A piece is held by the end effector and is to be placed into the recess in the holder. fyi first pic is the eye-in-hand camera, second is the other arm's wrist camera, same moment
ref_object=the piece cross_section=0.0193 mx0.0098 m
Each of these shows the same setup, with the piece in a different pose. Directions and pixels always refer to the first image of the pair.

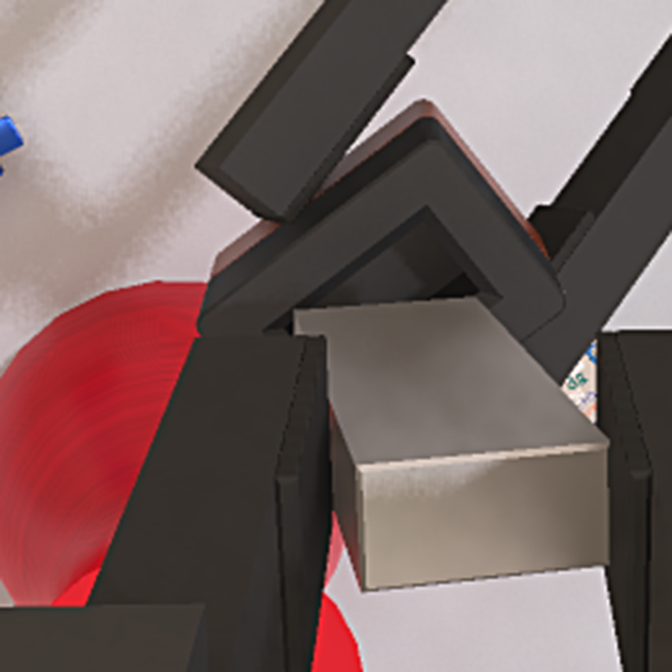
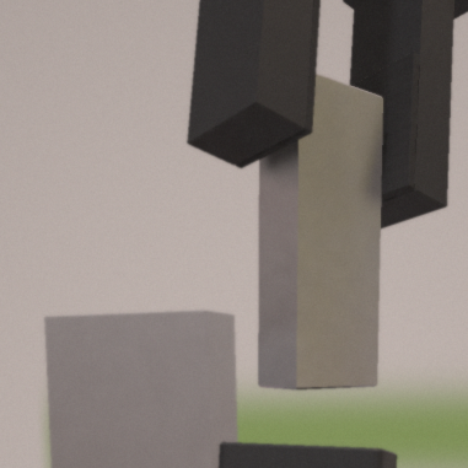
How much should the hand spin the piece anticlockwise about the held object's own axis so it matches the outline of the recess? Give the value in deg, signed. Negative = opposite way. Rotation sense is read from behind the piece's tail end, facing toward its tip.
37
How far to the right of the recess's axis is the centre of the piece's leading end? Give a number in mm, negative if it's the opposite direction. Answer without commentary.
0.3
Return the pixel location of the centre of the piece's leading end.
(386, 347)
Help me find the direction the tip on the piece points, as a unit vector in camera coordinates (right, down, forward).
[-0.19, -0.13, 0.97]
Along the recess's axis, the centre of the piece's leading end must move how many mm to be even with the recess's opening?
10.5 mm

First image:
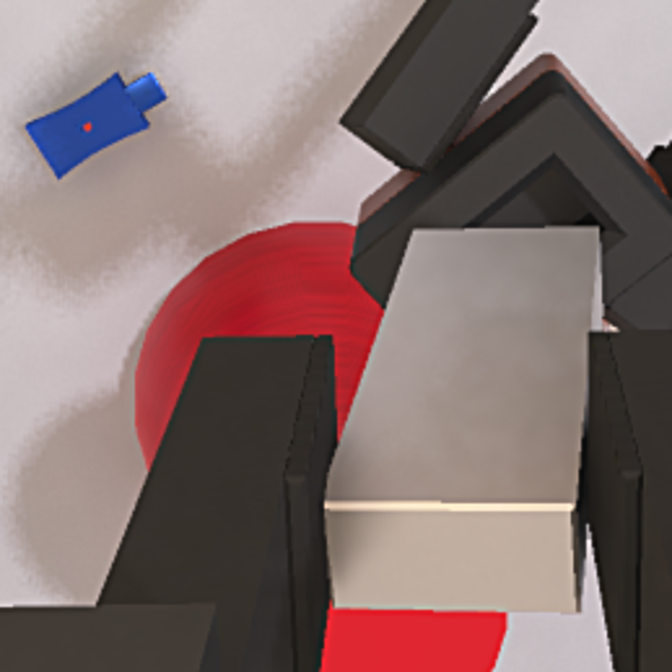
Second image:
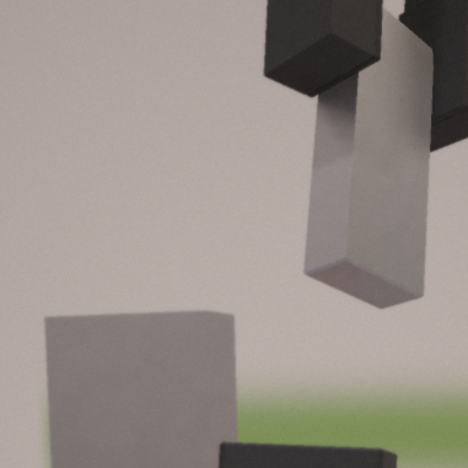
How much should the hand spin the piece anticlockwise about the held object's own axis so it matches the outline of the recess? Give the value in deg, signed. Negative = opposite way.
37
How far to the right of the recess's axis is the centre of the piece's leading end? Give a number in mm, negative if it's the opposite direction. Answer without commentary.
-1.1
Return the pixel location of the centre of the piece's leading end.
(508, 269)
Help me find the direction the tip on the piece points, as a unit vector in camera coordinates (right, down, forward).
[0.13, -0.37, 0.92]
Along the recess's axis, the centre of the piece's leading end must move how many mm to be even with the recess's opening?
27.3 mm
